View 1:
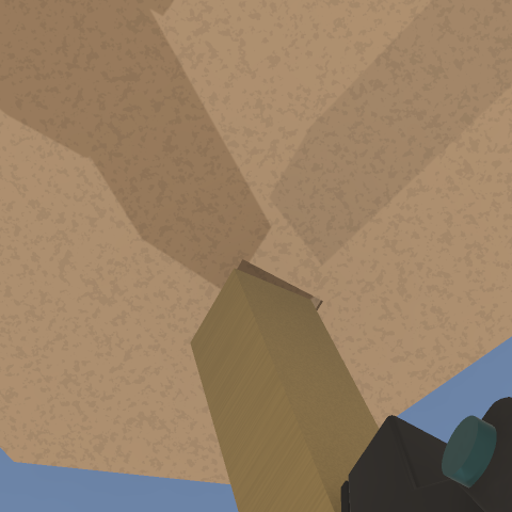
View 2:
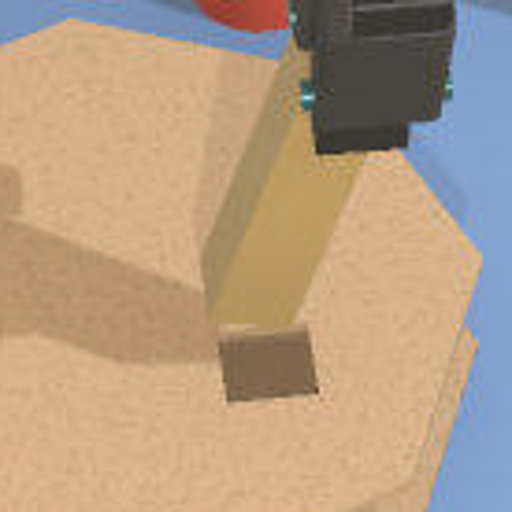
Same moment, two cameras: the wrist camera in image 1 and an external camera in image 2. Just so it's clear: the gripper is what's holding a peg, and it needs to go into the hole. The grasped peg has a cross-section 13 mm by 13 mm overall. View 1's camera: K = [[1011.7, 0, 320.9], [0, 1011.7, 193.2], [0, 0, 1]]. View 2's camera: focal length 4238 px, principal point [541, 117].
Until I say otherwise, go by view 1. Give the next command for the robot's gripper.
Tilt the peg's back end 16° left and 4° toward the camera, pivoting on its tip. Shift the peg 1.4 mm right and 4.7 mm away from the camera. Then slide it straight in.
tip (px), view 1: [251, 321]
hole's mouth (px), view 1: [261, 317]
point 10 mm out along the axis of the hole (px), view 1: [257, 344]
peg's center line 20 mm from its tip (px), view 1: [282, 399]
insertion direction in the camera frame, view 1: [0.00, -0.28, 0.96]
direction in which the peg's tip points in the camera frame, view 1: [-0.26, -0.39, 0.88]
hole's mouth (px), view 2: [267, 362]
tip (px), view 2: [244, 293]
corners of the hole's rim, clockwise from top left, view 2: [215, 331], [307, 322], [319, 394], [226, 403]
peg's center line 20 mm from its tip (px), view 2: [282, 206]
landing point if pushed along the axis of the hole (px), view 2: [245, 345]
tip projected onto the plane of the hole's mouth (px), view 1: [256, 288]
